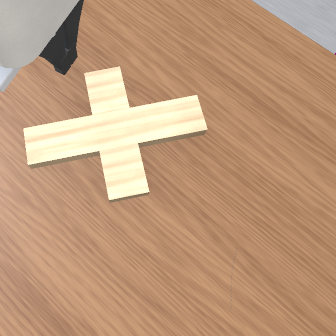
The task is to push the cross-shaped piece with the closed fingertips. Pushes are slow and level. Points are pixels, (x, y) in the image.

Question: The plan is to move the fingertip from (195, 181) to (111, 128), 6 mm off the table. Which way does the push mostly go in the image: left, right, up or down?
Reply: left

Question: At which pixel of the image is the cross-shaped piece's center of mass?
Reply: (114, 131)

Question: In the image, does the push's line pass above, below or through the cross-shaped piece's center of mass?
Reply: Through it

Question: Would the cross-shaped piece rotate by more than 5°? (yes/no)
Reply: no
